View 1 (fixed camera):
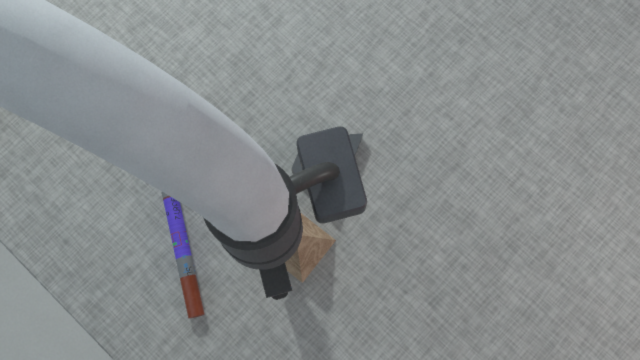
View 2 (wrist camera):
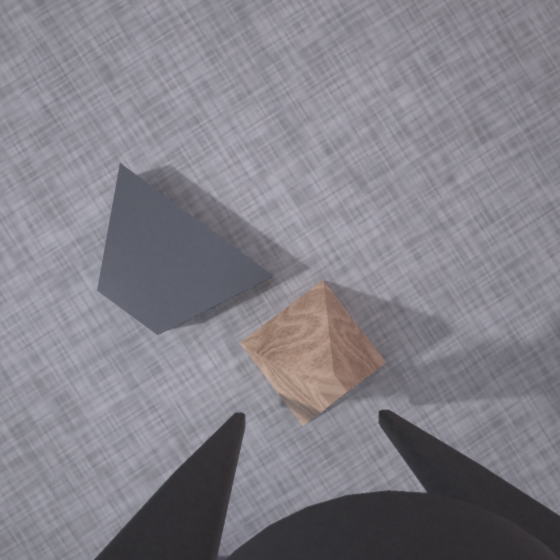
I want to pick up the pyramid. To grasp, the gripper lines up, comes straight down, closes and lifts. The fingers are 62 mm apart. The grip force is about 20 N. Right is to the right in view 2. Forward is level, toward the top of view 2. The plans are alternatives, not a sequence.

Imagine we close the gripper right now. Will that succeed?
No

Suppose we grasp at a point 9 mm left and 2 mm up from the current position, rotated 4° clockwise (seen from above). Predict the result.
A finger catches its edge, and pushes it aside.

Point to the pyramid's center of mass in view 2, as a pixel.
[317, 360]

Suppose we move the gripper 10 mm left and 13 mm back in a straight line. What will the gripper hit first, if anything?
Nothing

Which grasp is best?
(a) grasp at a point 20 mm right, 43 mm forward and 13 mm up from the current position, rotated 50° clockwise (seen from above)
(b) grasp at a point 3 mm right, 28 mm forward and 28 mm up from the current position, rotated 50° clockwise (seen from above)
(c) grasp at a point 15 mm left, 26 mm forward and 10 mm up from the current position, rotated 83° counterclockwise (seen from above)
(b)

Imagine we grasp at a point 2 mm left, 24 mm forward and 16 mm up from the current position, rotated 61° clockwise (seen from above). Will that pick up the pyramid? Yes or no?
Yes

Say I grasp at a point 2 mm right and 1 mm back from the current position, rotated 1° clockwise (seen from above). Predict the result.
It slips out as the fingers close.

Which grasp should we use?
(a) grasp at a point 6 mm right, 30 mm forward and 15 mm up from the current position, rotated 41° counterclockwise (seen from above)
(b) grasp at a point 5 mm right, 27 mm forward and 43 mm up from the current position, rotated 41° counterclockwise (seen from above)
(a)

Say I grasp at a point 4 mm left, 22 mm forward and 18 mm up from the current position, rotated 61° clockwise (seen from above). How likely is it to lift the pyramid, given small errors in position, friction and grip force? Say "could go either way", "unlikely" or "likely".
likely

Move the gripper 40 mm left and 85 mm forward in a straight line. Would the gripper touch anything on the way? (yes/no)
yes
